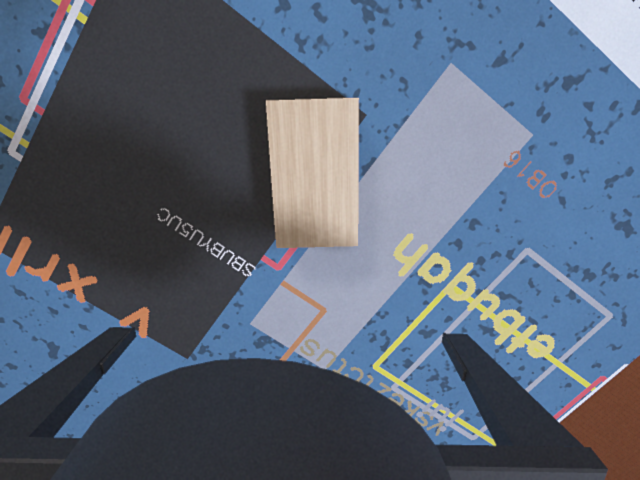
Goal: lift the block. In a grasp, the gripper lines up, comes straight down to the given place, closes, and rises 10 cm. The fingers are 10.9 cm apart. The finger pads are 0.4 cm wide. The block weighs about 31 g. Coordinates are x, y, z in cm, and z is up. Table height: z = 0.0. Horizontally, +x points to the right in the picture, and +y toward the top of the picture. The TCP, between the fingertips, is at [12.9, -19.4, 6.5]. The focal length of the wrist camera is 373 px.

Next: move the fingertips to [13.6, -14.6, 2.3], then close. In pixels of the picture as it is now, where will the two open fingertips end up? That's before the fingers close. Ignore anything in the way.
[180, 177] and [438, 182]

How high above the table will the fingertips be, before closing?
2.3 cm

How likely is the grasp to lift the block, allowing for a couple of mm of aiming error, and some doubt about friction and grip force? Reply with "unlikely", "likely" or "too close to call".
too close to call
